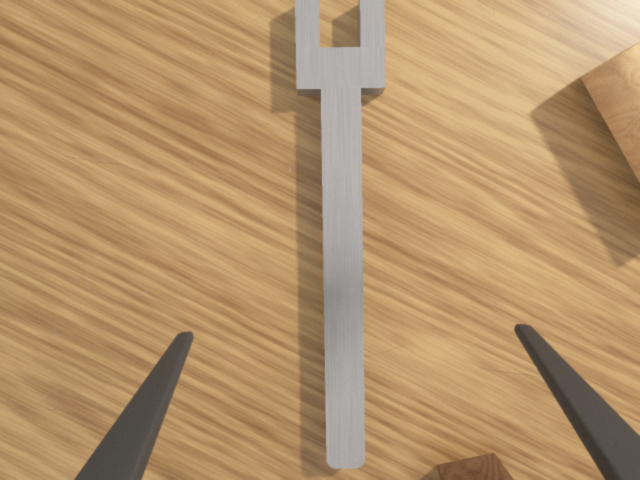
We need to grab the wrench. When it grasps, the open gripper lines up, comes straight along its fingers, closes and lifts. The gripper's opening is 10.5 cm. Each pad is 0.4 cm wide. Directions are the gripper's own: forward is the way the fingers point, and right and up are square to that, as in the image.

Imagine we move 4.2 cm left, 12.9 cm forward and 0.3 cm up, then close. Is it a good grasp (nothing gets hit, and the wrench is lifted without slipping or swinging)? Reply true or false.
false

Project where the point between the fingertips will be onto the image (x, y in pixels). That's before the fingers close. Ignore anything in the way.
(265, 185)

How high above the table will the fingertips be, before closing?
1.0 cm

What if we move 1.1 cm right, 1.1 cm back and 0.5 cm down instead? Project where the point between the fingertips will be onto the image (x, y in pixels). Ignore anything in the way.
(390, 367)

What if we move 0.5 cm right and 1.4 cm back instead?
(375, 362)

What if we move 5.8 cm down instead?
(351, 448)

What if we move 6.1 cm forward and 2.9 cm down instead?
(343, 296)

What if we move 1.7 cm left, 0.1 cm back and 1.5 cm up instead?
(299, 297)

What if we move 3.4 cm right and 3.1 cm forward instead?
(435, 277)

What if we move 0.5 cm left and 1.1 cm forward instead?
(336, 311)

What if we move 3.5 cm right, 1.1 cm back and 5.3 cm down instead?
(451, 465)
